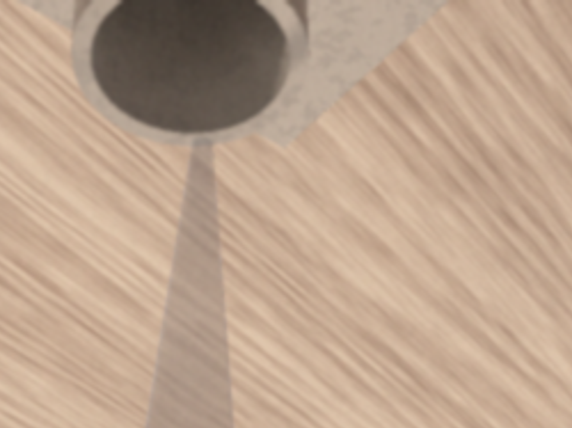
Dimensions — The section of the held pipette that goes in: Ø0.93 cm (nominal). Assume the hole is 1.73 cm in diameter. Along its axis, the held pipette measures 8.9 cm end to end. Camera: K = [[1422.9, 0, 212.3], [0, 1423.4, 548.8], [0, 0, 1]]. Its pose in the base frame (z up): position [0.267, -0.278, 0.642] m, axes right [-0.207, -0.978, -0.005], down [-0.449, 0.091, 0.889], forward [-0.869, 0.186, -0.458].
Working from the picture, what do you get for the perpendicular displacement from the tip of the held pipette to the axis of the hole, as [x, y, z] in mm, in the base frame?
[7.7, -0.6, 0.0]
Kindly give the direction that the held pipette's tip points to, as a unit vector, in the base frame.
[0.10, -0.05, -0.99]
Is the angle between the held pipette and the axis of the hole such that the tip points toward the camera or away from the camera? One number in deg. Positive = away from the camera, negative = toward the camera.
-6
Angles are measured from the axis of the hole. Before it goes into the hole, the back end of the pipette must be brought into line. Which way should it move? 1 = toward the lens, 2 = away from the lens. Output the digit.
1
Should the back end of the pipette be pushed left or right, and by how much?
Right, 2°
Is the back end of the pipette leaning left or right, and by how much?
Left, 2°
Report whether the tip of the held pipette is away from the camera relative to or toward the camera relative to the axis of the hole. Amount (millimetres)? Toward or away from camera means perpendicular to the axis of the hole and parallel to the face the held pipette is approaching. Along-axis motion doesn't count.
Away, 7.6 mm
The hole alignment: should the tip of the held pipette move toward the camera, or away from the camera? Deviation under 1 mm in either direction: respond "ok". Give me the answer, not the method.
Toward
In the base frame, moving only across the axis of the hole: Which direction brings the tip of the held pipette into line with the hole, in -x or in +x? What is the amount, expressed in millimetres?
+x, 7.7 mm
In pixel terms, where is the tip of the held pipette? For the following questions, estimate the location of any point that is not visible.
(202, 142)
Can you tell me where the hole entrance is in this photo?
(190, 61)
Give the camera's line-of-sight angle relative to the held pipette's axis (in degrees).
53°
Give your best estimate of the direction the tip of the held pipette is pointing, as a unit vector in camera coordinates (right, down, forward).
[0.03, -0.93, 0.36]
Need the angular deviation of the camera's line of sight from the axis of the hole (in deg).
44°
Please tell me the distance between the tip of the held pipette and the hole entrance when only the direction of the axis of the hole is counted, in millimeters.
2.0 mm
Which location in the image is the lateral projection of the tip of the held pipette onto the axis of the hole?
(190, 79)
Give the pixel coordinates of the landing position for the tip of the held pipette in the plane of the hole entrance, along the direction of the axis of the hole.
(202, 125)
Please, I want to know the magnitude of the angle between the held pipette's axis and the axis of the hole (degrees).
6°
